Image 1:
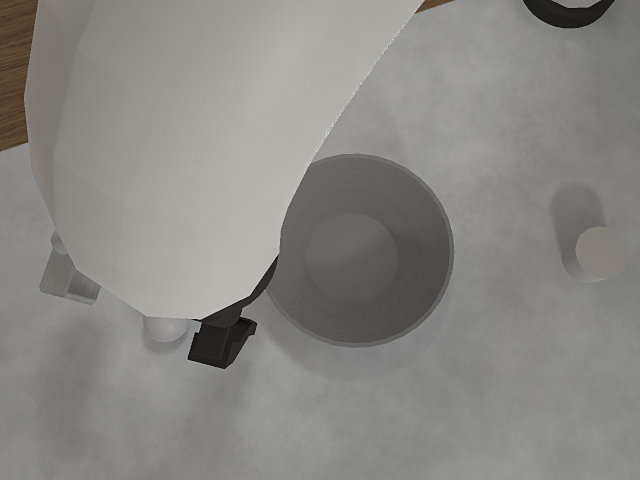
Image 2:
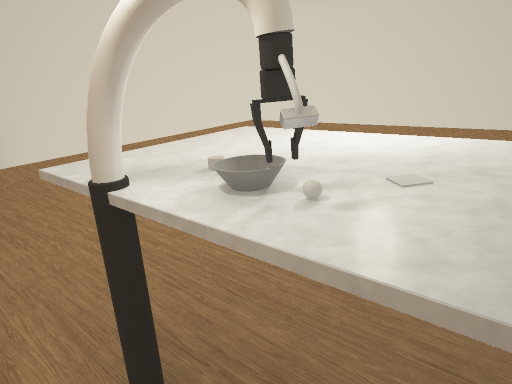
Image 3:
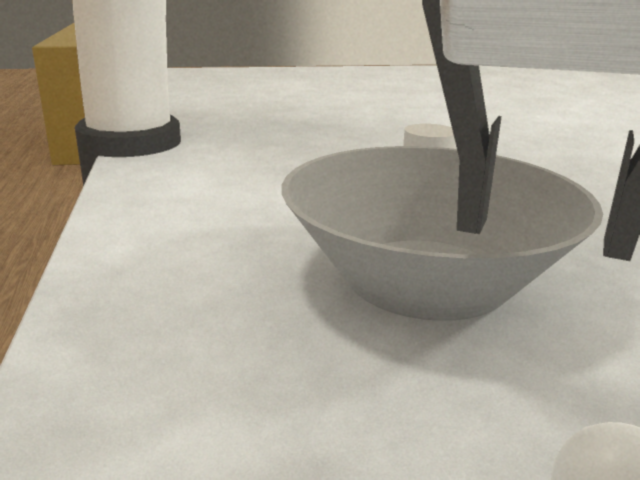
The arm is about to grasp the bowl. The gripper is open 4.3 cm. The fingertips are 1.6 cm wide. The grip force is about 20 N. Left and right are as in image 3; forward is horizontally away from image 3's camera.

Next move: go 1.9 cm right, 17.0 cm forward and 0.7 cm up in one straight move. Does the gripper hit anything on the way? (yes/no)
no
